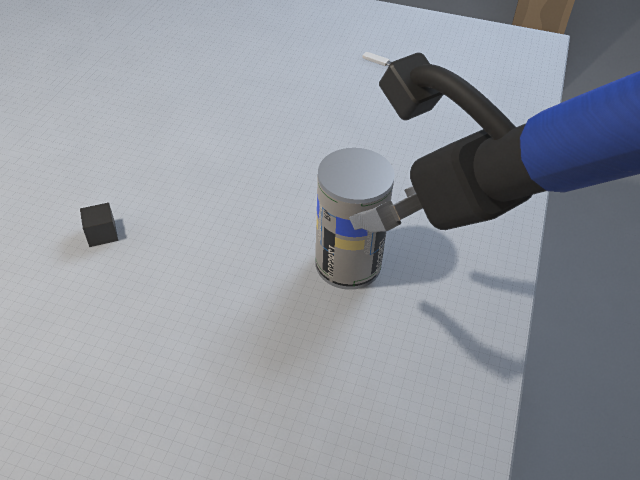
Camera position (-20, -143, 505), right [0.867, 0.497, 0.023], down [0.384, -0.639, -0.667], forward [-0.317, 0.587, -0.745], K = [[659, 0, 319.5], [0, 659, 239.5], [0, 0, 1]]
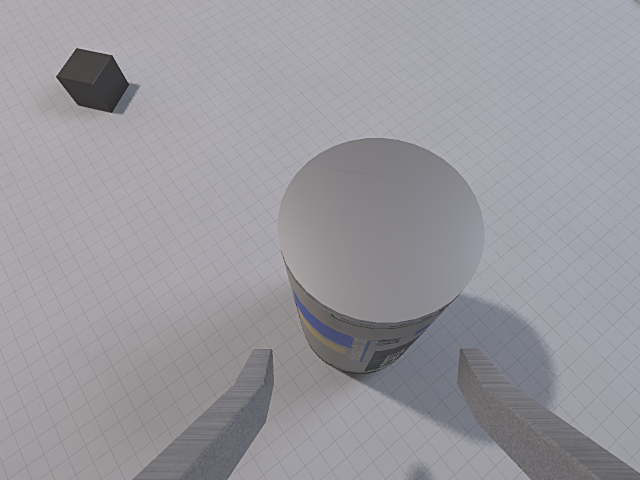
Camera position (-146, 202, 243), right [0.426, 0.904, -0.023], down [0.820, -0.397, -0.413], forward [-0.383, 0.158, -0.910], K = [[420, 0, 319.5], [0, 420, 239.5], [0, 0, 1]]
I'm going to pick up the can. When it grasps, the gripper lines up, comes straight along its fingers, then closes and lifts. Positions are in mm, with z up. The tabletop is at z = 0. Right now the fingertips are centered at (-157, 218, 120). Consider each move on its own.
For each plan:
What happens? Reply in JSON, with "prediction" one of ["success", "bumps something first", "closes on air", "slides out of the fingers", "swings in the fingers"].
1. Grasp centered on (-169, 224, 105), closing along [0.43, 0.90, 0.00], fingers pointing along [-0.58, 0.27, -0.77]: {"prediction": "slides out of the fingers"}
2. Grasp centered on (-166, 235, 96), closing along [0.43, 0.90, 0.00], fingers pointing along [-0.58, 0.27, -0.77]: {"prediction": "slides out of the fingers"}
